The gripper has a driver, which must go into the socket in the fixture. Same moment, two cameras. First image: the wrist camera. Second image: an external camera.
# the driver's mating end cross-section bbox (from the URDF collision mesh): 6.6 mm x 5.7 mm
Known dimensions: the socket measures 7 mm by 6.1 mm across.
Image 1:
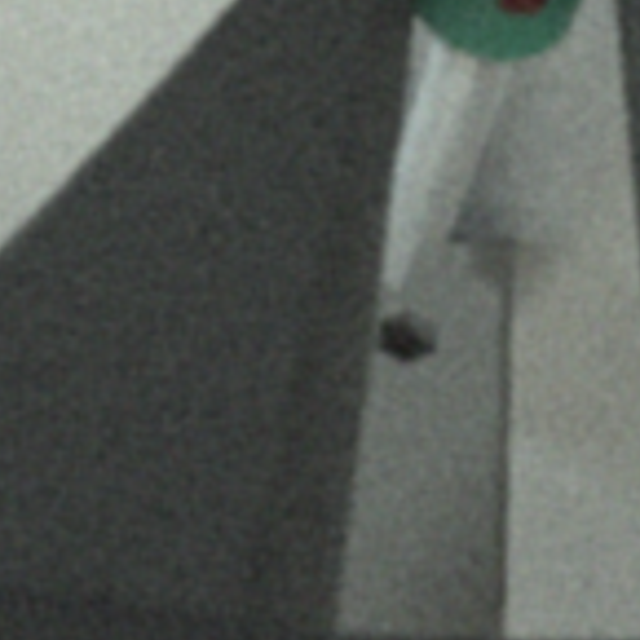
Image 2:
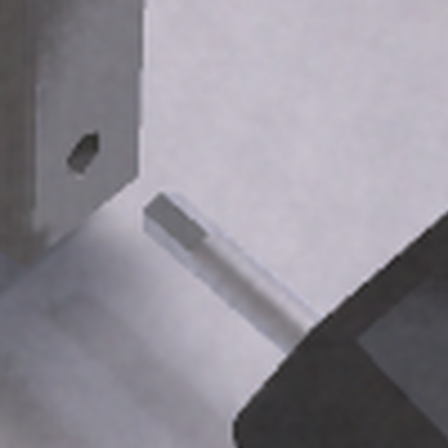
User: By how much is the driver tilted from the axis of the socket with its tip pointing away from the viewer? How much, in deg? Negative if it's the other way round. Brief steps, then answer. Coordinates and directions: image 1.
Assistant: Tip at (400, 266)
30 mm back along its center line: (453, 111)
If it were straight, that would be at (386, 96)
The difference has a component of 15.7 px toward the viewer
At about 9.15 px/mm, that's 15.7 / 9.15 = 1.7 mm
Its tail end leans asin(1.7 / 30) = 3° that way, so its tip points away from the viewer
Answer: 3

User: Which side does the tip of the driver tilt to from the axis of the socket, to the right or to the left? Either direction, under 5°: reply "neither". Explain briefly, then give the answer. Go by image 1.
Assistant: Tip at (400, 266)
30 mm back along its center line: (453, 111)
If it were straight, that would be at (386, 96)
The difference has a component of 65.1 px to the right
At about 11.81 px/mm, that's 65.1 / 11.81 = 5.5 mm
Its tail end leans asin(5.5 / 30) = 11° that way, so its tip points to the left
Answer: Left
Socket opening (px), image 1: (408, 335)
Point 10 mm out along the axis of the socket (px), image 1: (404, 290)
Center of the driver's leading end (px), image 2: (159, 209)
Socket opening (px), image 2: (83, 156)
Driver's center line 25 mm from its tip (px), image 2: (286, 320)
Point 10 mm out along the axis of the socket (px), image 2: (144, 193)
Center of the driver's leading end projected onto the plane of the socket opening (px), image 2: (85, 164)
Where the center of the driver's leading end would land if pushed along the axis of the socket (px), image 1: (405, 321)

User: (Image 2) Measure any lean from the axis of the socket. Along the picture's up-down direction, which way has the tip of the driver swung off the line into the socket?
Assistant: Upward
